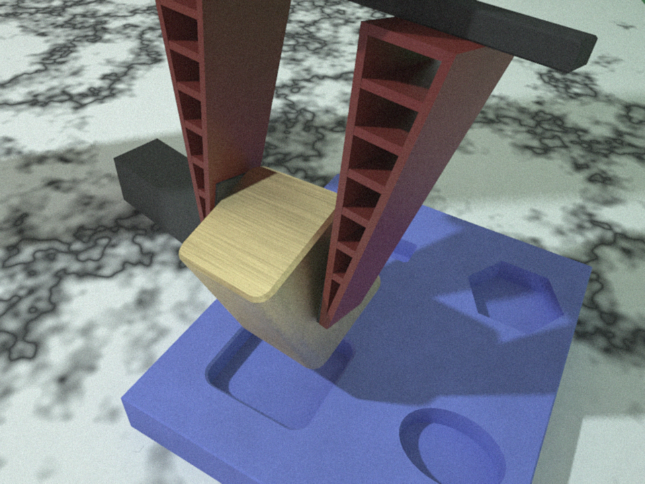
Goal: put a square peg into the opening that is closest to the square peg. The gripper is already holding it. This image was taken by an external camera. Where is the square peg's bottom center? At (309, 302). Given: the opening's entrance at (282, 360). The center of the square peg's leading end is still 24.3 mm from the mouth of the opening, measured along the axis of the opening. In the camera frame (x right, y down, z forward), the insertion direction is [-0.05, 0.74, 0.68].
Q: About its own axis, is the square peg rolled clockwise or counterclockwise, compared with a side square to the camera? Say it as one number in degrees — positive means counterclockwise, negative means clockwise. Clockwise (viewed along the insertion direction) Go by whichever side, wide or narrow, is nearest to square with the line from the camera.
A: 22.1

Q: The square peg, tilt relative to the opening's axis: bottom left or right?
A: Right

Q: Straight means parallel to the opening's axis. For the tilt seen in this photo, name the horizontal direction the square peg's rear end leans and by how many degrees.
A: Left, 21.7°

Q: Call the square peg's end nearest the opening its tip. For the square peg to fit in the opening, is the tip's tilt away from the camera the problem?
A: Yes

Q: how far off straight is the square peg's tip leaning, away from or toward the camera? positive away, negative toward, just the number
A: +9.2°

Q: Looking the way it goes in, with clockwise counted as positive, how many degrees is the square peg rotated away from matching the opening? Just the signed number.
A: +10.2

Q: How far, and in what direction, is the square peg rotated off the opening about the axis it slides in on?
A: 10.2 degrees clockwise

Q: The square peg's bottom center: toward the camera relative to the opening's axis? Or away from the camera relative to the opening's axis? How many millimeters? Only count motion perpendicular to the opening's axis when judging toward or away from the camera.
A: Away, 8 mm

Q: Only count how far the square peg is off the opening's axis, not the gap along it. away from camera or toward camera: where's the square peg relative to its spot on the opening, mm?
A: away from camera, 8 mm

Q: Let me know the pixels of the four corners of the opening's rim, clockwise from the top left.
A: (266, 301), (358, 345), (301, 433), (200, 376)

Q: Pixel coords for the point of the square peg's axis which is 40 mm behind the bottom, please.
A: (264, 235)

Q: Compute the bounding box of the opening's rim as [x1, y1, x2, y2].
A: [200, 301, 358, 433]

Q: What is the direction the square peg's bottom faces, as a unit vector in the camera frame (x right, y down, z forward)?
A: [0.32, 0.58, 0.75]

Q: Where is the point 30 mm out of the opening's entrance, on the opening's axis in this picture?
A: (281, 308)

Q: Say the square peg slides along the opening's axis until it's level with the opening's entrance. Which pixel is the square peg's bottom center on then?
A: (307, 343)

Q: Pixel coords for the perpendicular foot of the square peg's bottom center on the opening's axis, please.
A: (282, 319)

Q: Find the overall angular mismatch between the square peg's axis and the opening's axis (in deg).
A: 23.5 deg
